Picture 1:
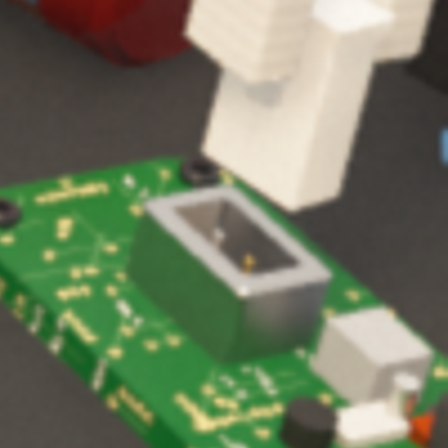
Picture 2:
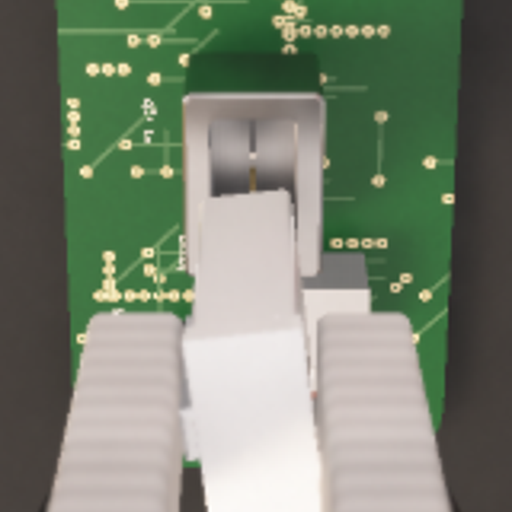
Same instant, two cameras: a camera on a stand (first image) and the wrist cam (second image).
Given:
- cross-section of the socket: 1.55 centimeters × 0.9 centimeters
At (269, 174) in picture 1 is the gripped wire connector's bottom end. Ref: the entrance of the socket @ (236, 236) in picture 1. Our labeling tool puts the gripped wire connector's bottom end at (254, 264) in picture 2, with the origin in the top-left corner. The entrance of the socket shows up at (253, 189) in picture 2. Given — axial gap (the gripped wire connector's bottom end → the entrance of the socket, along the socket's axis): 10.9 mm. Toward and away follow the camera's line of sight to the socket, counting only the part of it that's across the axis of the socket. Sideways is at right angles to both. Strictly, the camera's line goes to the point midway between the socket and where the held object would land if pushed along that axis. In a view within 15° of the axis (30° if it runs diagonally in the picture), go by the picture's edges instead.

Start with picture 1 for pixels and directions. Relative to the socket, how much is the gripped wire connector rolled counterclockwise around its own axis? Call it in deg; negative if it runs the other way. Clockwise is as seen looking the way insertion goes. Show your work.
Across its tip, its midline runs from (225, 144) to (314, 204)
Matched to the socket, that would run from (230, 143) to (309, 206)
So it's rolled about 7° counterclockwise
Answer: 7

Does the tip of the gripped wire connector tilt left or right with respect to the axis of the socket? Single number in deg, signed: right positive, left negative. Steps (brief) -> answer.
Tip at (269, 174)
10 mm back along its center line: (287, 104)
If it were straight, that would be at (289, 106)
The difference has a component of 2.5 px left
At about 8.65 px/mm, that's 2.5 / 8.65 = 0.3 mm
Its rear end leans asin(0.3 / 10) = 2° that way, so its tip points right
Answer: 2

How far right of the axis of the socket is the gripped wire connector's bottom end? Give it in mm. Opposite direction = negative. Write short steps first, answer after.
Tip at (269, 174), socket at (236, 236)
Gap along the axis ≈ 10.9 mm
Pushed straight in, it lands at (248, 246)
Its miss has a component of 13.6 px right
Scale that way ≈ 8.44 px/mm
Offset = 13.6 / 8.44 = 1.6 mm
Answer: 1.6

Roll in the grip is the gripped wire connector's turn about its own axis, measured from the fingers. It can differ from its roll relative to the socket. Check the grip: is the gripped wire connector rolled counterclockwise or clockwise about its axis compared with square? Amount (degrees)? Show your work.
Across its tip, its midline runs from (225, 144) to (314, 204)
Square in the fingers, that would run from (230, 143) to (309, 206)
So it's rolled about 7° counterclockwise
Answer: counterclockwise, 7°

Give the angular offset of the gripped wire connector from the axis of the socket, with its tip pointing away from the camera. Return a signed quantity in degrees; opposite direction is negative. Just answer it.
-1

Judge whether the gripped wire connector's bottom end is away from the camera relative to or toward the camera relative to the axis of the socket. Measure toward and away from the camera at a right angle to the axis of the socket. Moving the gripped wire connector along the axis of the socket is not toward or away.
toward

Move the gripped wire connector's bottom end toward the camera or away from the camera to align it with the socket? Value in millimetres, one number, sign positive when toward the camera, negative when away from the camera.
-1.5
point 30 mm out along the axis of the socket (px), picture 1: (296, 33)
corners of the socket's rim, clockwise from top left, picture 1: (169, 208), (227, 196), (305, 265), (246, 277)
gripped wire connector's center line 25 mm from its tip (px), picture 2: (255, 425)
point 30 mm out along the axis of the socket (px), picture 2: (254, 366)
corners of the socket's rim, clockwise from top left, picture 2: (208, 119), (298, 119), (296, 256), (209, 256)
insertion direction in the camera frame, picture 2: [0.00, -0.28, 0.96]
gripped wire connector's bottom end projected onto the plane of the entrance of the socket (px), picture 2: (253, 208)
